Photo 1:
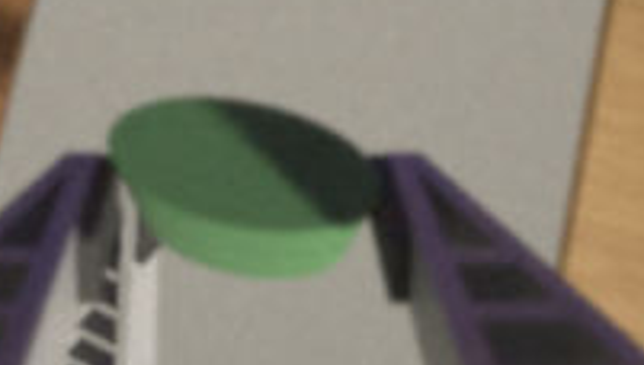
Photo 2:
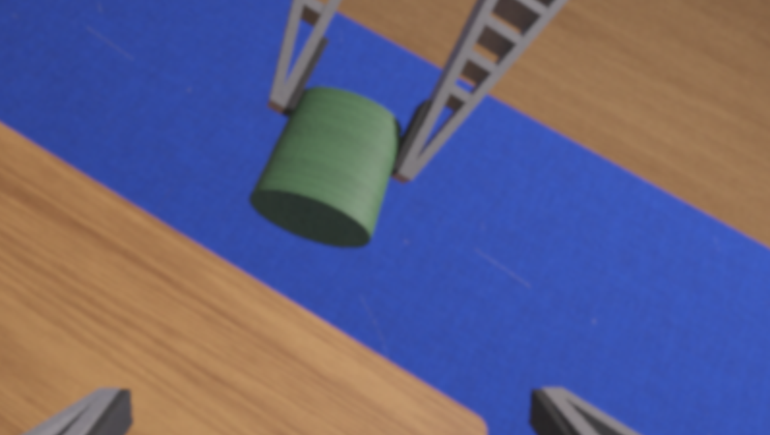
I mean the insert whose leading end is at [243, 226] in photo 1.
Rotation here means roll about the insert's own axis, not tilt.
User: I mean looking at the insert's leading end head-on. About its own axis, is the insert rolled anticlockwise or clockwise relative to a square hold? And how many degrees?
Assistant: 12 degrees anticlockwise
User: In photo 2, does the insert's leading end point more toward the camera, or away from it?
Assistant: toward
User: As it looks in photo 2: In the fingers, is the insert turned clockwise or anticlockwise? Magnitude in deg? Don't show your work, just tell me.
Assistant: 12 degrees anticlockwise
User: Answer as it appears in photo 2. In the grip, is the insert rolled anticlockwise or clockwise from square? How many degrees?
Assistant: 12 degrees anticlockwise
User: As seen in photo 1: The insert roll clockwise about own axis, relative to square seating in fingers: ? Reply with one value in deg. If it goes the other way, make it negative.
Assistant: +12
